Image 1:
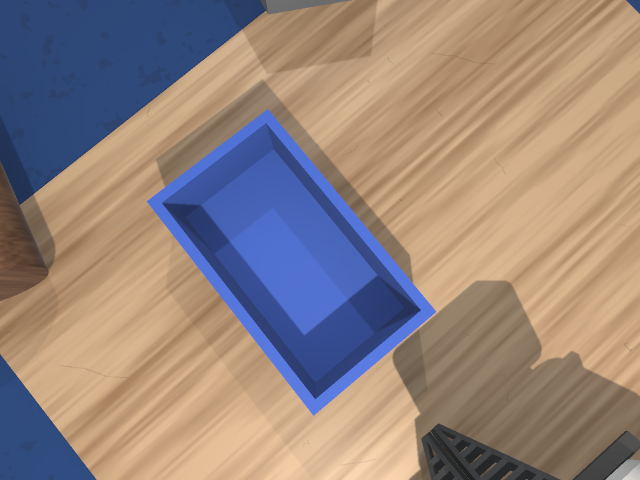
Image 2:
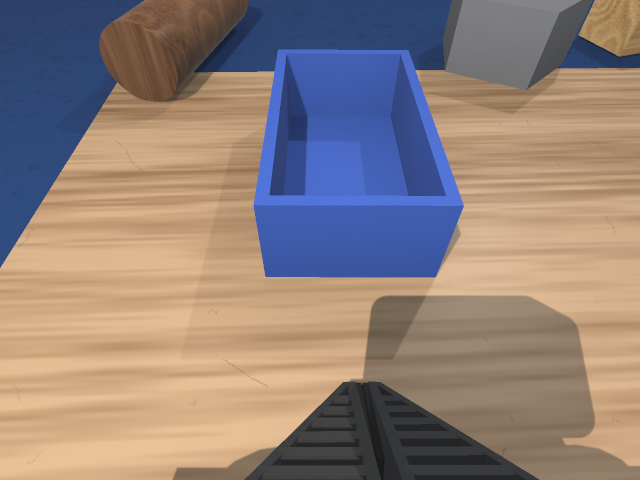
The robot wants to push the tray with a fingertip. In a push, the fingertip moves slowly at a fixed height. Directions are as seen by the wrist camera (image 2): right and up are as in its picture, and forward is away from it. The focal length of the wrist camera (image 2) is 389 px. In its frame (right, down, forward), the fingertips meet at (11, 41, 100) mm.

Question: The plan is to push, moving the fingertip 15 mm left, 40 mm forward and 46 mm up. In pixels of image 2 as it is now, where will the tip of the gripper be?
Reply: (306, 224)

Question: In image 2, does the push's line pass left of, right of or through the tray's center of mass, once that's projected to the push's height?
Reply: Left of it

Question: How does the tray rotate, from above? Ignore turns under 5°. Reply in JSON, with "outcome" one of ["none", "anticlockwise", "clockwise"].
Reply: {"outcome": "clockwise"}
